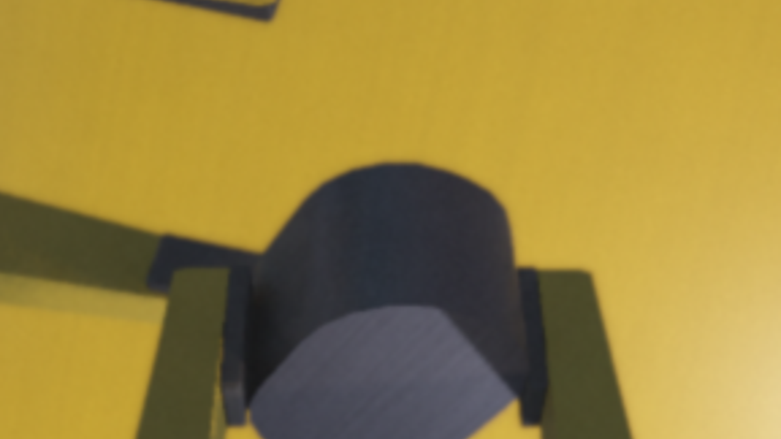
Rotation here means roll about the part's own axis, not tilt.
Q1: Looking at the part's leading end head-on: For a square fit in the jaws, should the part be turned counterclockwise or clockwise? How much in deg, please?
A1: Clockwise, 30°
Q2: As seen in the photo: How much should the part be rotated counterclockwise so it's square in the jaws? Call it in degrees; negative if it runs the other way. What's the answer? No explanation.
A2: 30
